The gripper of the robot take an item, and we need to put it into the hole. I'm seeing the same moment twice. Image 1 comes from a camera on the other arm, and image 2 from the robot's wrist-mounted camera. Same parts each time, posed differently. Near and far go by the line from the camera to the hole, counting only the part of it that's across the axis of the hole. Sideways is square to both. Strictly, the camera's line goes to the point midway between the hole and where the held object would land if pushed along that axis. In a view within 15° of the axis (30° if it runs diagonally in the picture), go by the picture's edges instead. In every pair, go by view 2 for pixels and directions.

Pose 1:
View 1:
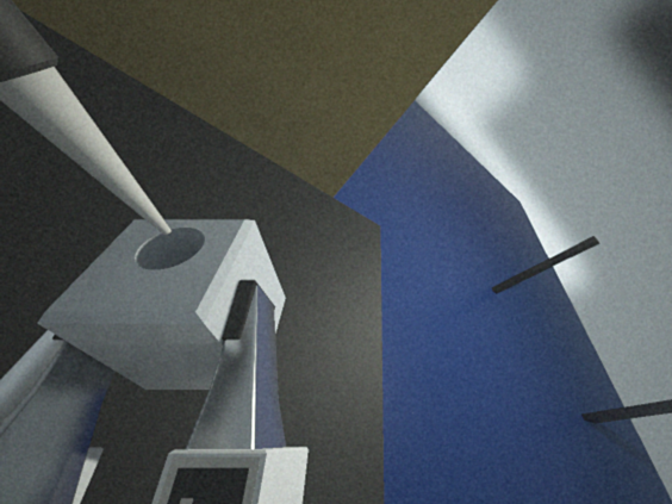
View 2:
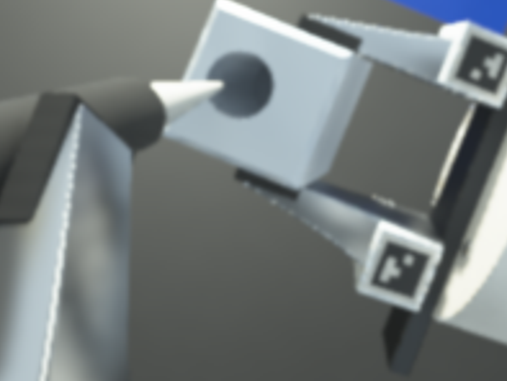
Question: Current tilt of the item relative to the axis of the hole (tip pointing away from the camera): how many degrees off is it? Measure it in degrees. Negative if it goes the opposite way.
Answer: -2

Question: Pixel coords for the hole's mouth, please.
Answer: (239, 84)

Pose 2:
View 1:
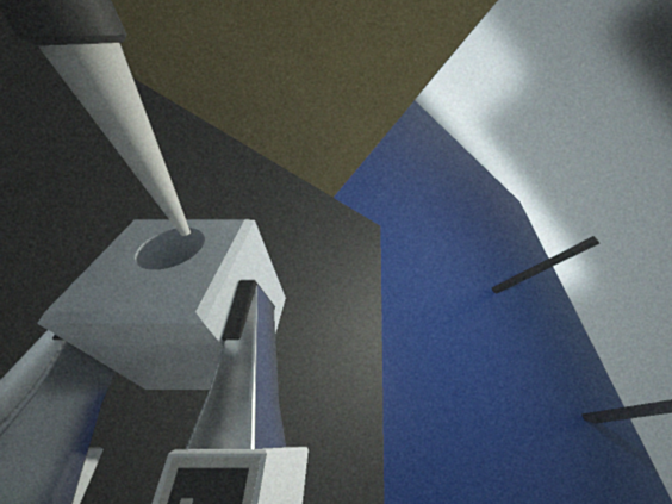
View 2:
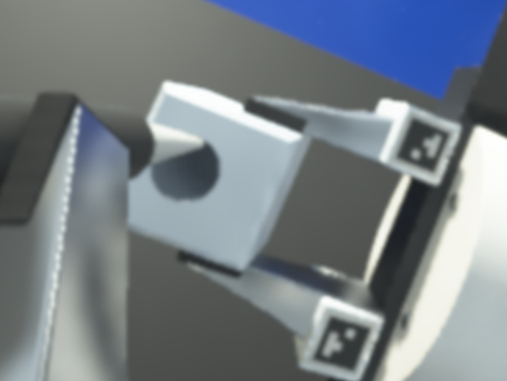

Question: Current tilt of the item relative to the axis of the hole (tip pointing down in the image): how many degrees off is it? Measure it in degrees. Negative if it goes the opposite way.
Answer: +1

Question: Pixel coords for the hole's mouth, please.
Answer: (185, 169)

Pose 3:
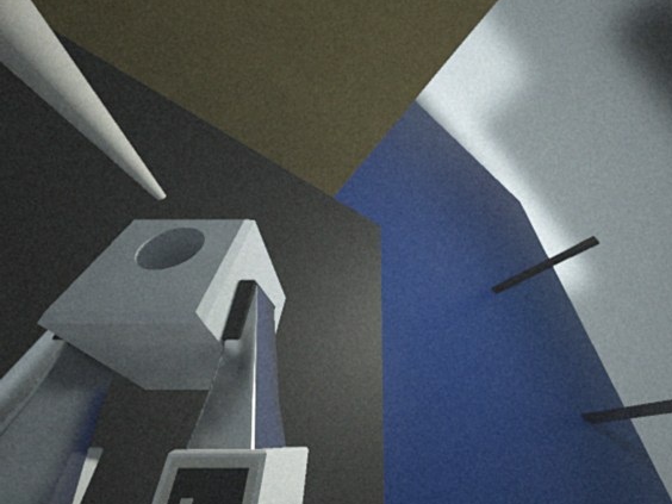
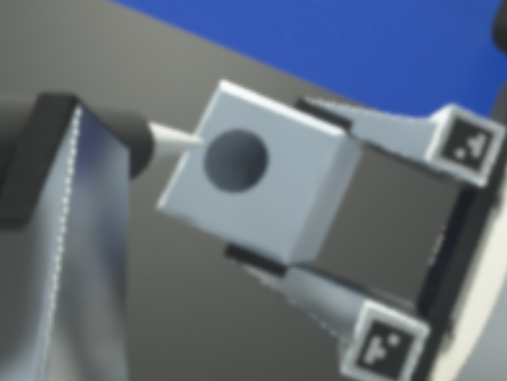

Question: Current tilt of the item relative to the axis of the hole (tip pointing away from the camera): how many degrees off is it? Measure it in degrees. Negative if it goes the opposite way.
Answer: +3

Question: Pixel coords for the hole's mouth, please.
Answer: (236, 160)

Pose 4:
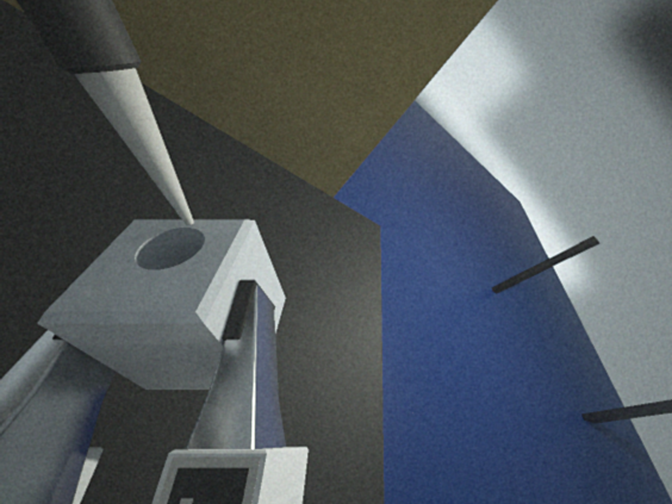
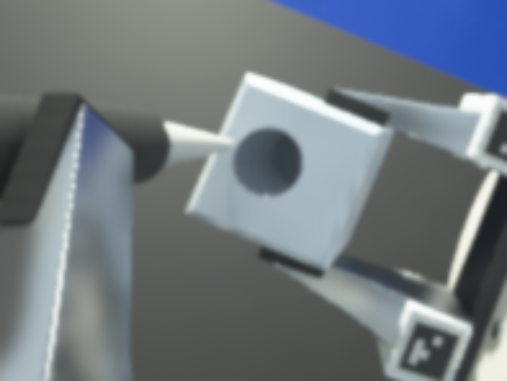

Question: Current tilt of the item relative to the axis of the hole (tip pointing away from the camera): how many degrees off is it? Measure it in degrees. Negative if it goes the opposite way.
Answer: -7

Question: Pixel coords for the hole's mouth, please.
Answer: (267, 162)

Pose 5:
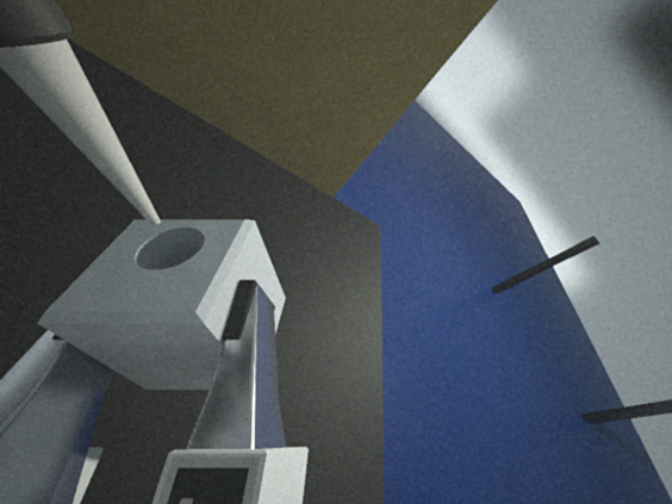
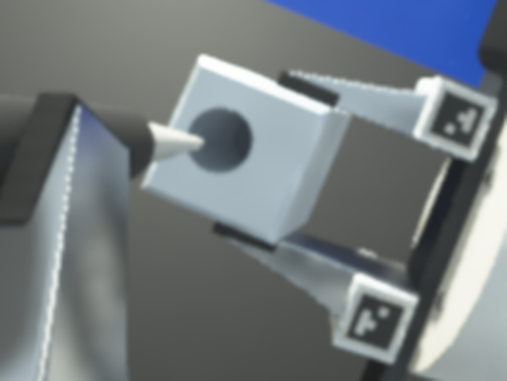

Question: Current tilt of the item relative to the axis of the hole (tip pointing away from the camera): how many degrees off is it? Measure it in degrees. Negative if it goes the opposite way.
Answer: 0

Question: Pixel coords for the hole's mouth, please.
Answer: (219, 140)
